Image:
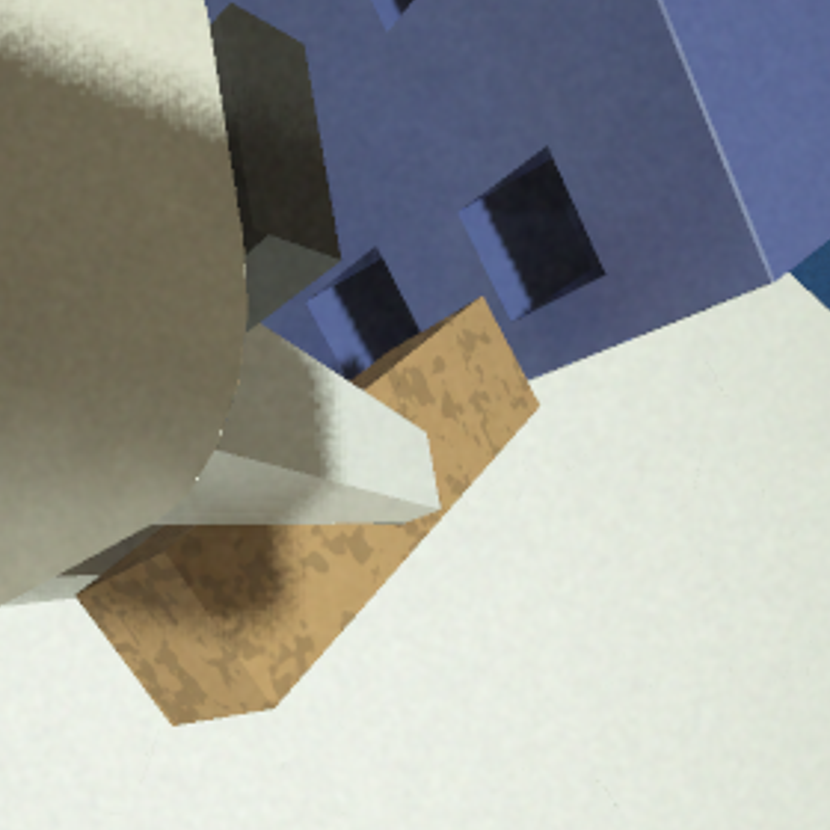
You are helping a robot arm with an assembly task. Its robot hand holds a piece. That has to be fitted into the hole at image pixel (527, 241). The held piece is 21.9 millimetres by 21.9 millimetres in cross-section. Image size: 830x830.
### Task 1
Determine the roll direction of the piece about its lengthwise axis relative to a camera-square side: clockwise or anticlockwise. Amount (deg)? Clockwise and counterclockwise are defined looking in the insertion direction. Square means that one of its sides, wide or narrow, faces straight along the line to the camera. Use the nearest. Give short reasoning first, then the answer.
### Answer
Across its tip, its midline runs from [432, 325] to [489, 428]
Square to the camera, that would run from [422, 333] to [500, 421]
So it's rolled about 14° clockwise
Answer: 14 degrees clockwise

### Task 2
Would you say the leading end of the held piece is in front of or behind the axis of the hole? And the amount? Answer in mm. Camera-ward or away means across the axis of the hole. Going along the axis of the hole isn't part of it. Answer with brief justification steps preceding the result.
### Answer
Tip at [461, 377], hole at [527, 241]
Gap along the axis ≈ 14.4 mm
Pushed straight in, it lands at [510, 344]
Its miss has a component of 64.5 px away from the viewer
Scale that way ≈ 4.44 px/mm
Offset = 64.5 / 4.44 = 14.5 mm
Answer: 14.5 mm behind

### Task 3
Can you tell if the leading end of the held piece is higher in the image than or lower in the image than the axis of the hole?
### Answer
Lower

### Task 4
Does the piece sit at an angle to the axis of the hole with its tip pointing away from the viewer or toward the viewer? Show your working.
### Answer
If it were straight, the piece would be seen about 48° from end-on
It's seen about 32° from end-on
Its rear end leans 48 - 32 = 16° toward the viewer, so its tip points away from the viewer
Answer: Away

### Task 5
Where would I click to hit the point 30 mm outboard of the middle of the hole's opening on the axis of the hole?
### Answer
[410, 314]
